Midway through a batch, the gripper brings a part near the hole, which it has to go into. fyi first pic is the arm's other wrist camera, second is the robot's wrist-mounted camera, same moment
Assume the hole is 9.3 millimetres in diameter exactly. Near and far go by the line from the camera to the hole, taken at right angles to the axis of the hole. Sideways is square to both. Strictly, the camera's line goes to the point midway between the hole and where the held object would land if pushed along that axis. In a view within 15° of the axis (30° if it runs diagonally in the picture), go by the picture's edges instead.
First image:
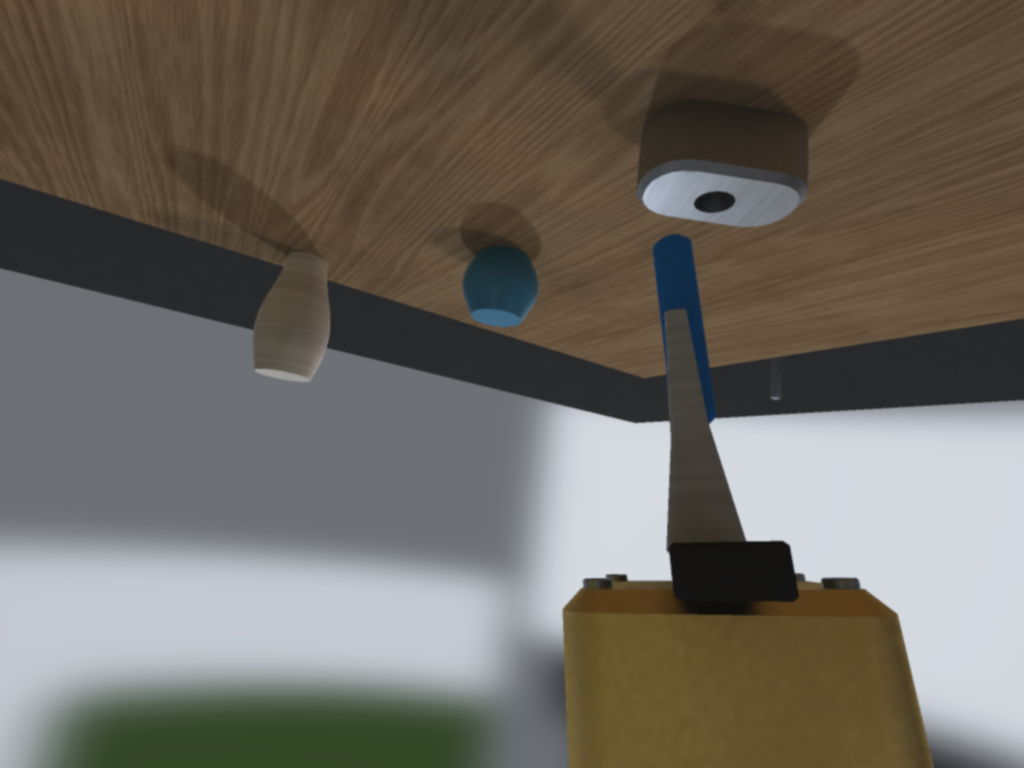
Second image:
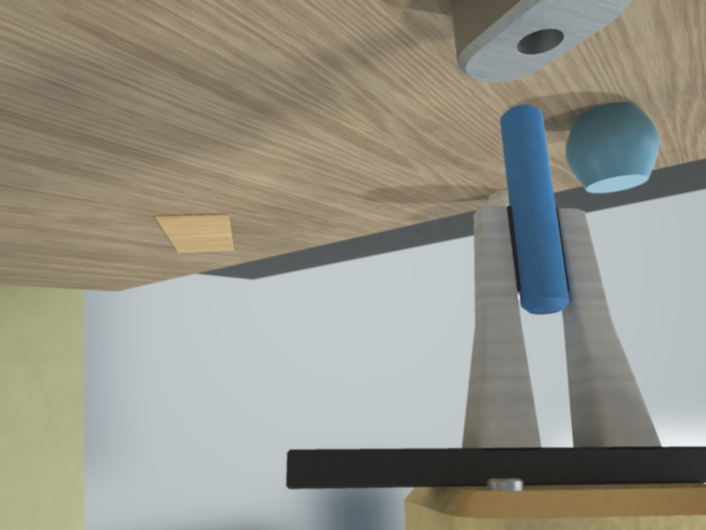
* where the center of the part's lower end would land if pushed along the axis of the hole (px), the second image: (514, 65)
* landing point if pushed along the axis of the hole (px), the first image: (673, 199)
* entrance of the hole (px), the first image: (714, 202)
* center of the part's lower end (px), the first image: (671, 241)
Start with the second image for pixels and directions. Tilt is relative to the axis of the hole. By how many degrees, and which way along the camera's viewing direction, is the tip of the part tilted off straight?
11° away from the camera
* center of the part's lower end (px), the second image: (520, 112)
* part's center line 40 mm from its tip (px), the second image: (542, 288)
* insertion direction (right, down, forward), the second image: [-0.08, -0.98, 0.16]
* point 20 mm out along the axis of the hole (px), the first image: (710, 280)
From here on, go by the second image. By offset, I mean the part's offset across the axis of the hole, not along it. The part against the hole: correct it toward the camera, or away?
toward the camera
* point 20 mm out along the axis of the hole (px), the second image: (553, 134)
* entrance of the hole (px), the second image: (540, 42)
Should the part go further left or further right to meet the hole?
right
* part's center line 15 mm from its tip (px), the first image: (678, 298)
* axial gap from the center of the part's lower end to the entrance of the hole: 10.9 mm
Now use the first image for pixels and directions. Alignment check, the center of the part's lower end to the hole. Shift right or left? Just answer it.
right
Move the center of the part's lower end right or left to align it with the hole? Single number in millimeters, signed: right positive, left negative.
9.2
